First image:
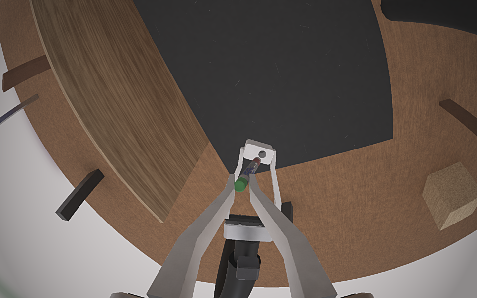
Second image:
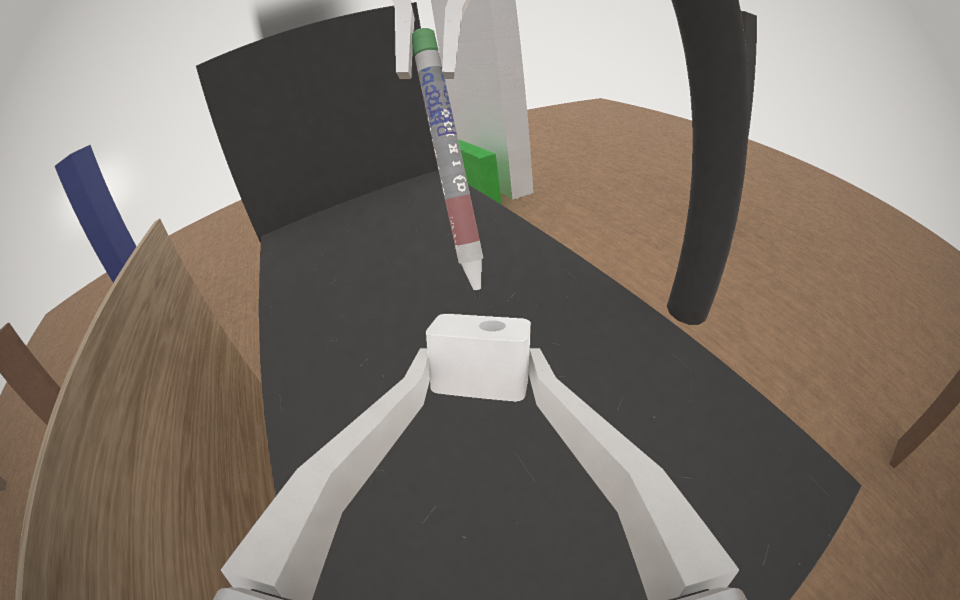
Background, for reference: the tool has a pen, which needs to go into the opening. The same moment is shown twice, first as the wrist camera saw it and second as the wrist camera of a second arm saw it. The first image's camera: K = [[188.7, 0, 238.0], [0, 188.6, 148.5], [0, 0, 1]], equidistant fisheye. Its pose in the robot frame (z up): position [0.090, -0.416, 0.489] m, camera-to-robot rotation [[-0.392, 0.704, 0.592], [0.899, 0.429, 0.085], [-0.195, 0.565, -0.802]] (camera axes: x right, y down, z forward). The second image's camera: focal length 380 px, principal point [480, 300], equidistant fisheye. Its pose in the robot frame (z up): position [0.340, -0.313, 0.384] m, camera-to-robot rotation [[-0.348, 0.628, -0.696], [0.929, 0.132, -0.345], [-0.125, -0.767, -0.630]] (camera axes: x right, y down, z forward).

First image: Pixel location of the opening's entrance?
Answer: [262, 154]
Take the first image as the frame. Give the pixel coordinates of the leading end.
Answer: [258, 158]
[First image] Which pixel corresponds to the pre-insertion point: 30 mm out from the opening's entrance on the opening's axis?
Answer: [263, 161]
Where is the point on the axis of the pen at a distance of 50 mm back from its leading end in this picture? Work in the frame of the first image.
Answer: [252, 167]
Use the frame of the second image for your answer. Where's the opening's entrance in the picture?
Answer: [492, 325]
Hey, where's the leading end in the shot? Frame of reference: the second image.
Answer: [479, 298]
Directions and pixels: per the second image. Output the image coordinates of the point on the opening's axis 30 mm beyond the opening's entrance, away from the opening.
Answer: [492, 253]
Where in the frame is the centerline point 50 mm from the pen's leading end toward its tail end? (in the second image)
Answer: [452, 171]
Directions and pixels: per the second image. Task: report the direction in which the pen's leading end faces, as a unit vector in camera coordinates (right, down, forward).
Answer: [0.20, 0.95, 0.23]
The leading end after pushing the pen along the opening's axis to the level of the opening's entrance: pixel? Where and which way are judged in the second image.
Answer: [479, 327]
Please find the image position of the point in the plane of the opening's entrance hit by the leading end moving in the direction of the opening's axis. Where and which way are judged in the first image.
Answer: [258, 155]
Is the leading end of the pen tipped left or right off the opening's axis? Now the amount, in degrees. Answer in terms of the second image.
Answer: Right, 11°
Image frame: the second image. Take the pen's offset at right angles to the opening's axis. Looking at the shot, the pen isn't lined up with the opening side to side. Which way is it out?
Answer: Left
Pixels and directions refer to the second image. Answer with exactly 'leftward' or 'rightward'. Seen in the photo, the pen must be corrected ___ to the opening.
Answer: rightward
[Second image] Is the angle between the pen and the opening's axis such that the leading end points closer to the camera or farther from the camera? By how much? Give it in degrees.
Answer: Closer, 6°
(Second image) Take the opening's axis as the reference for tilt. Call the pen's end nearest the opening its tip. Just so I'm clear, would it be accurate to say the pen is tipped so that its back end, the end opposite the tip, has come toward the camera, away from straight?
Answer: No
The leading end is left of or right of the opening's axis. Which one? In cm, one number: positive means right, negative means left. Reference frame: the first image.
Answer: -0.5
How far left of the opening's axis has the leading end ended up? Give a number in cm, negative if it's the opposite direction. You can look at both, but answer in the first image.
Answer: 0.5
